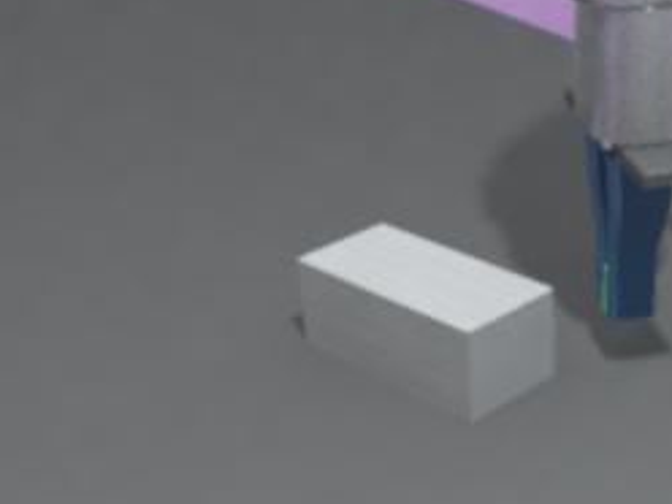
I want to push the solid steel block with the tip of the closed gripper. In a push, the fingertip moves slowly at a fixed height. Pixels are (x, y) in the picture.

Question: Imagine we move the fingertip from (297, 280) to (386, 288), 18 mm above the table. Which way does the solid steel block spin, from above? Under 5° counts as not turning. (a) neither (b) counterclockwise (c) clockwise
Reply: c

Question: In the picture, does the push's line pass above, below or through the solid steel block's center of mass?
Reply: Above it

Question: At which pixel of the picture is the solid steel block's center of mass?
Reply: (424, 316)

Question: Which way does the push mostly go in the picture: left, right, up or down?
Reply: right
